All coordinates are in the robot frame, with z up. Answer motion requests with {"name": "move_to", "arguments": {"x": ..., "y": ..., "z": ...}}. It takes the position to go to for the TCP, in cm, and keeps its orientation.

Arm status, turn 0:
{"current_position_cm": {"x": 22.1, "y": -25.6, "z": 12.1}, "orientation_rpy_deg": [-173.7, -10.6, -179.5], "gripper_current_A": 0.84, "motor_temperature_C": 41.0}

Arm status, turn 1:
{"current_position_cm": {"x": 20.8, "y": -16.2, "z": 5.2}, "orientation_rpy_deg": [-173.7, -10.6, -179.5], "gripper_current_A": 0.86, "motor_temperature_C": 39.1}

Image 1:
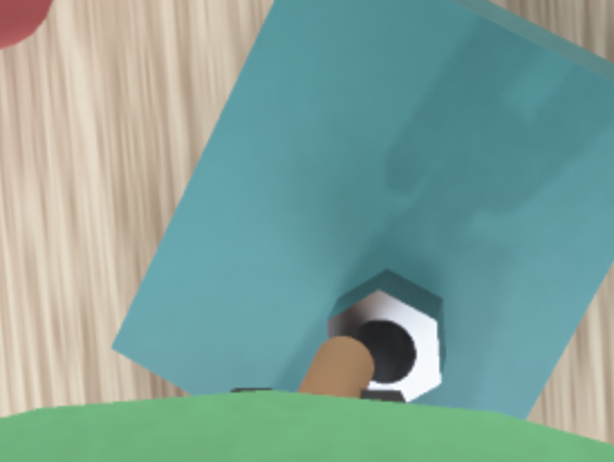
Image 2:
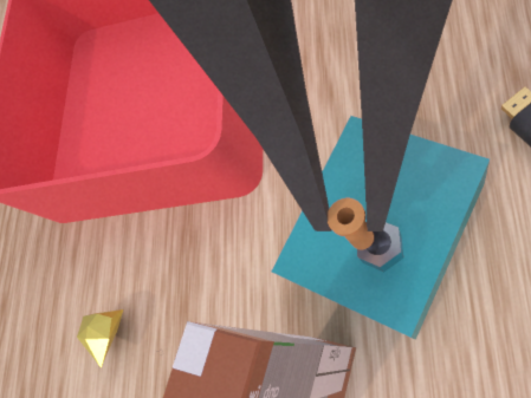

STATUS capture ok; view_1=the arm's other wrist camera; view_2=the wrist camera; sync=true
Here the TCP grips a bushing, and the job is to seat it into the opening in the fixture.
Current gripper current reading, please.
0.86 A
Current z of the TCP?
5.2
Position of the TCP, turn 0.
{"x": 22.1, "y": -25.6, "z": 12.1}
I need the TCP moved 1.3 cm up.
{"name": "move_to", "arguments": {"x": 20.8, "y": -16.2, "z": 6.5}}
